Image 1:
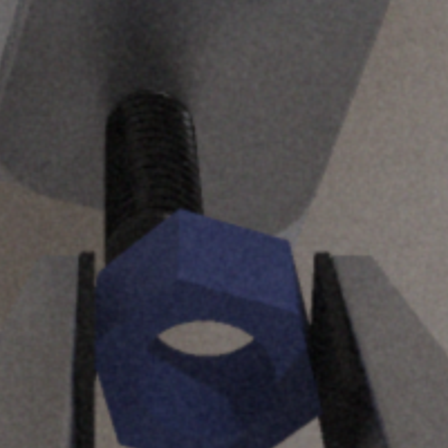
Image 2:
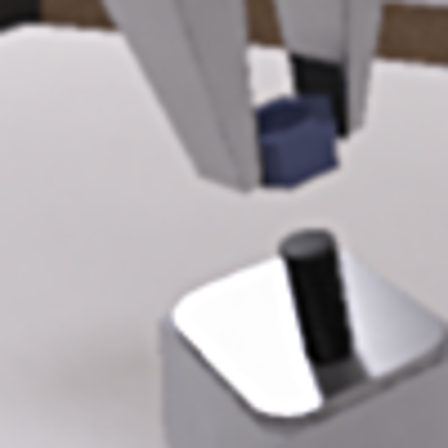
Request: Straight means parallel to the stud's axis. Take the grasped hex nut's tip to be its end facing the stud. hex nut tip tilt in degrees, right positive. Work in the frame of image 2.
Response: 3
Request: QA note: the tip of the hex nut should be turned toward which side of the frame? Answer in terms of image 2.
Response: Left
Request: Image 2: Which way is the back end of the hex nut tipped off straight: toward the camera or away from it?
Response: The back end is tipped toward the camera.
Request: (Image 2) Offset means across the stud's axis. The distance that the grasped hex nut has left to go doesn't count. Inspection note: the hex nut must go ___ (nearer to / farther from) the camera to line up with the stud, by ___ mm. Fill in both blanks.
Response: Nearer to, 7.0 mm
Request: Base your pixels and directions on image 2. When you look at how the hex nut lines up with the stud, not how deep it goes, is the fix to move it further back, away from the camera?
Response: No
